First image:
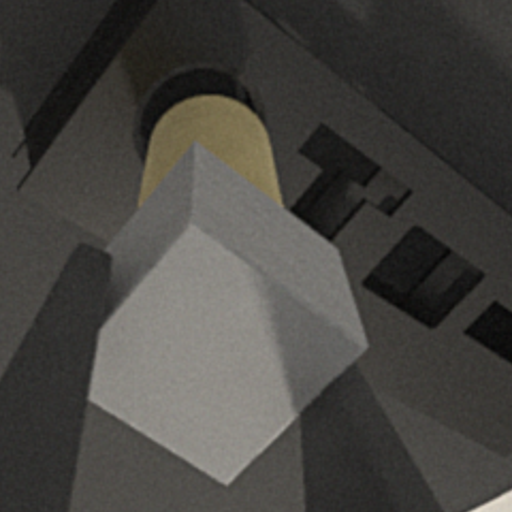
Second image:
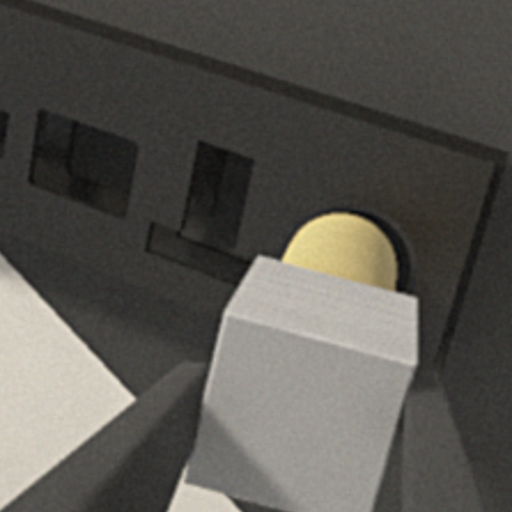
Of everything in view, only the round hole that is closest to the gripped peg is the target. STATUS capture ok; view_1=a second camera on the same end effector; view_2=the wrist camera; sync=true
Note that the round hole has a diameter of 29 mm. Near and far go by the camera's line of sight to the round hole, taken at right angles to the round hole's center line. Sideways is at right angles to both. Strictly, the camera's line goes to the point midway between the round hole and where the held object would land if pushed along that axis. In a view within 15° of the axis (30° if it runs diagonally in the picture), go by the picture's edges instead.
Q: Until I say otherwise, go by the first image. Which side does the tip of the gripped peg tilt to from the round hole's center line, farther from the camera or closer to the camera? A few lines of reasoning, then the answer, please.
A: Tip at x=209, y=152
50 mm back along its center line: x=210, y=241
If it were straight, that would be at x=276, y=266
The difference has a component of 48.7 px closer to the camera
At about 4.38 px/mm, that's 48.7 / 4.38 = 11.1 mm
Its rear end leans asin(11.1 / 50) = 13° that way, so its tip points farther from the camera
Answer: Farther
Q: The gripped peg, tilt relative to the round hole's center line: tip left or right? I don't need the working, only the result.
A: Right
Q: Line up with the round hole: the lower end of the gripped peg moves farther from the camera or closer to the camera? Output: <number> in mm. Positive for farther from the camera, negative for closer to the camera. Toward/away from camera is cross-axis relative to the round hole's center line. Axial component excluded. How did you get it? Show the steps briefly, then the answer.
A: The first image: tip at x=209, y=152, round hole at x=200, y=127
The second image: tip at x=341, y=266, round hole at x=356, y=265
Let g be the gap along the axis, d the offset away from the first image's camera, and s the offset to the right in the first image
s ≈ -1.0 mm
In the first image it looks 6.1 mm out along the axis: 0.46 g + 0.89 d = 6.1
In the second image it looks -2.3 mm across the axis (down is positive): -0.98 d + 0.2 s = -2.3
Solving: g = 9.1 mm, d = 2.1 mm
Answer: -2.1
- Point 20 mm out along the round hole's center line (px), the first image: x=221, y=163
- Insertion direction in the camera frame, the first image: [-0.26, -0.53, 0.81]
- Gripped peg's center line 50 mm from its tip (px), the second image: x=321, y=335
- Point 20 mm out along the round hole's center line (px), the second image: x=329, y=286
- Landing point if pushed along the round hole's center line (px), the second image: x=353, y=257
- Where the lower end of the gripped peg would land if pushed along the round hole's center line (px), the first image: x=200, y=136
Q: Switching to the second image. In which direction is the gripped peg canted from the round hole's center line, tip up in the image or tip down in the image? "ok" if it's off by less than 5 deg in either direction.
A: ok
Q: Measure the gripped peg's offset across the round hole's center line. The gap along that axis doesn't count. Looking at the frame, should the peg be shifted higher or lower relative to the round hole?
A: Lower
